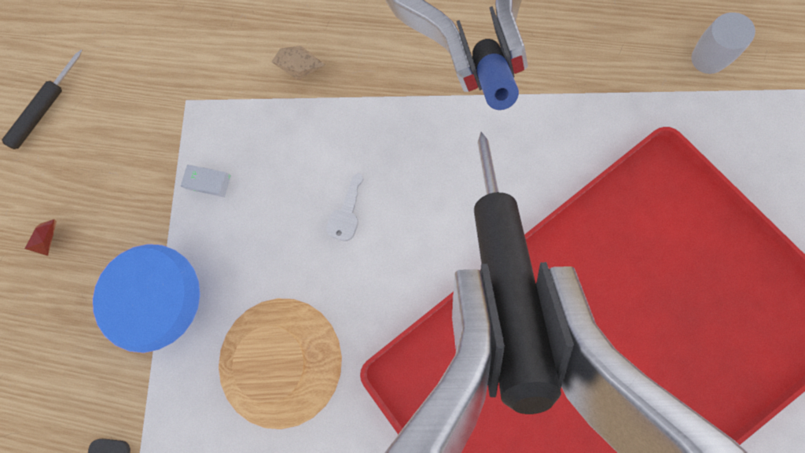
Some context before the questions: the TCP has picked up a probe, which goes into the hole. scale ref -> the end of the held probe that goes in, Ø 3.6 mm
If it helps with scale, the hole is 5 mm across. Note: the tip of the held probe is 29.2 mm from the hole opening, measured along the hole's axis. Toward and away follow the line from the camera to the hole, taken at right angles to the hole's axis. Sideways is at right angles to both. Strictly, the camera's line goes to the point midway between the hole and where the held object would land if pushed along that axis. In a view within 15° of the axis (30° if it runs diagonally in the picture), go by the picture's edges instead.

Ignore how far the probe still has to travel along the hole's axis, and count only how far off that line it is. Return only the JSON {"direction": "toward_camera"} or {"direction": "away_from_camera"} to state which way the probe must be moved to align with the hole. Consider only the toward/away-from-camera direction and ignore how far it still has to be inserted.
{"direction": "away_from_camera"}

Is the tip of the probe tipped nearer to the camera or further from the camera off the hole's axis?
Nearer

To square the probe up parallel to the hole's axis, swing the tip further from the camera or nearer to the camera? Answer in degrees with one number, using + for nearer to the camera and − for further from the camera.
-6

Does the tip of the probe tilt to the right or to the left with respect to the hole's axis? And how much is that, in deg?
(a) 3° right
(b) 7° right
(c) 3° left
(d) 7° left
a

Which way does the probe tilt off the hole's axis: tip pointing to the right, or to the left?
Right
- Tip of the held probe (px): [481, 132]
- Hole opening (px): [502, 95]
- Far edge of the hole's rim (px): [503, 100]
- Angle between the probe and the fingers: 7°
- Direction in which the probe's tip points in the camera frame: [-0.01, -0.72, 0.69]
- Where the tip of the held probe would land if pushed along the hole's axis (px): [470, 92]
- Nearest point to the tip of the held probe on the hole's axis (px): [516, 135]
